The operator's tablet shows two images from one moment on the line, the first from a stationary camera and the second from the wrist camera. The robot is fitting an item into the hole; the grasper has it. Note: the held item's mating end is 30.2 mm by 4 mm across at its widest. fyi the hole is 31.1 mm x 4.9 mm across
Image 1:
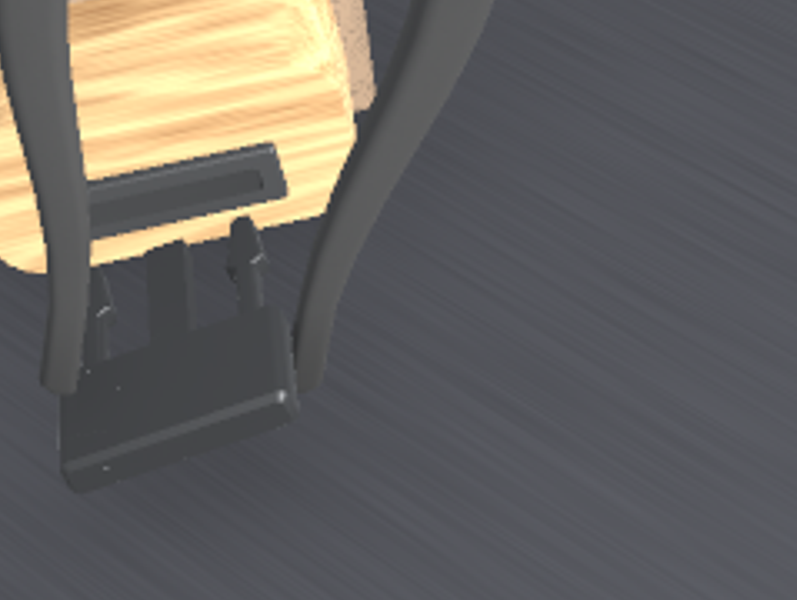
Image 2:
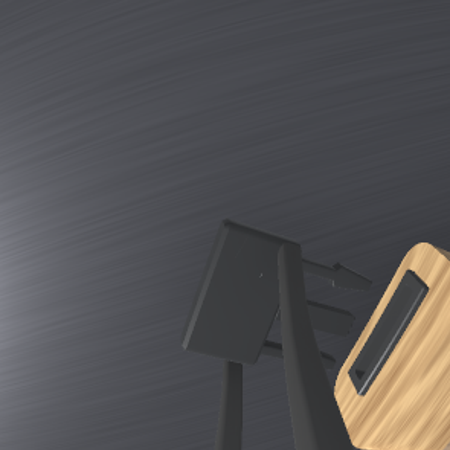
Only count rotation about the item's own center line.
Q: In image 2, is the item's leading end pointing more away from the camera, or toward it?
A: away
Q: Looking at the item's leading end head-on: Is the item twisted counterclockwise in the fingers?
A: no
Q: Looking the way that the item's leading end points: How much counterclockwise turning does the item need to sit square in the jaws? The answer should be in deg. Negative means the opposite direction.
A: -27.4
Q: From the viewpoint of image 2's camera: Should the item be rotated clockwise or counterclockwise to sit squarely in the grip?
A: clockwise
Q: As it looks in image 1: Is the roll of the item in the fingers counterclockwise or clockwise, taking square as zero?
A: counterclockwise
